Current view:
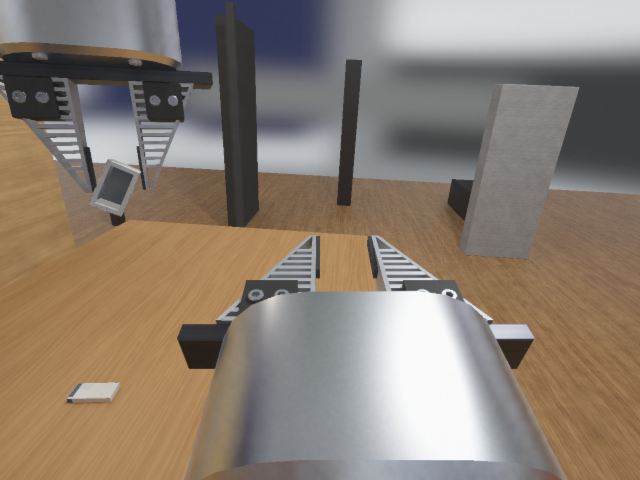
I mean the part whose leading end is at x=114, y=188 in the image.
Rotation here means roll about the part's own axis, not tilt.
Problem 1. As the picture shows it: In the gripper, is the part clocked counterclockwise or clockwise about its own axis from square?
clockwise
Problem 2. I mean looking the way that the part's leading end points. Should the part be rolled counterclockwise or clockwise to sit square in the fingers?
clockwise
